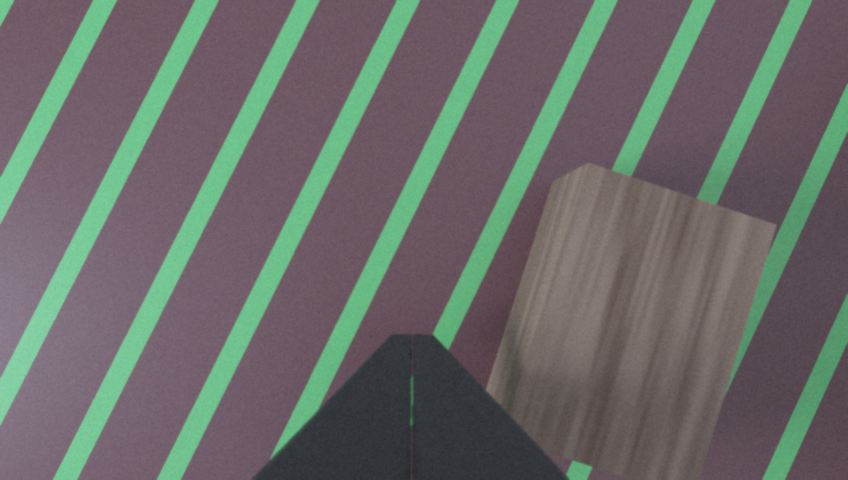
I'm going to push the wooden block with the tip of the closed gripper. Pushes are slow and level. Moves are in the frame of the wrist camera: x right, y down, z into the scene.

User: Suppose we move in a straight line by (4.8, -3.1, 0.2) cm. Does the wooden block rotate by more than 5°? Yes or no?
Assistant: Yes

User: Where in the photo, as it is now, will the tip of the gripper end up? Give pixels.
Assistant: (597, 221)

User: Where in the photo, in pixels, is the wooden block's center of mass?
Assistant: (614, 321)

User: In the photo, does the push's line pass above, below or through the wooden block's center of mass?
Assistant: Above it

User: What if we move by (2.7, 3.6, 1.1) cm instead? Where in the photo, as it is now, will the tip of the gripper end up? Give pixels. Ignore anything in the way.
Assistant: (510, 463)

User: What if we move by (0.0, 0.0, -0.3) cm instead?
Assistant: (412, 343)
